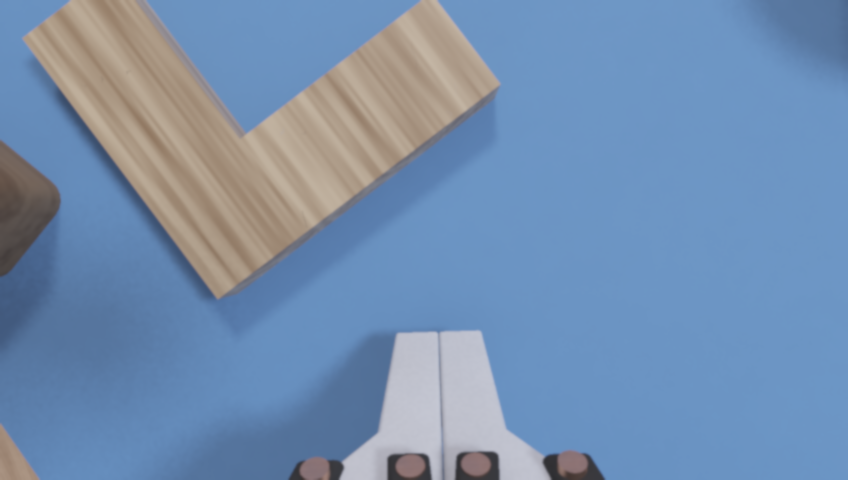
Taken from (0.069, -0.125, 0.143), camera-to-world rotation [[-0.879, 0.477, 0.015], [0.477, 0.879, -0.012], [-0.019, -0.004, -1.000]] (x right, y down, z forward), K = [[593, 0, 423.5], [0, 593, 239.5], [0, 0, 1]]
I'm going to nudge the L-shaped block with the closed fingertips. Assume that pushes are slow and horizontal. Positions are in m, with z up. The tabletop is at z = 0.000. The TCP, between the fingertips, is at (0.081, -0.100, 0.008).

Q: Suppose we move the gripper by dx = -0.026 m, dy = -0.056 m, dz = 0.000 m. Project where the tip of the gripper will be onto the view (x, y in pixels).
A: (421, 93)

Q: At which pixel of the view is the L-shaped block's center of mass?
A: (259, 130)

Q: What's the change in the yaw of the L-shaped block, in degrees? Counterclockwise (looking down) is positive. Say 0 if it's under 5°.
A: 24
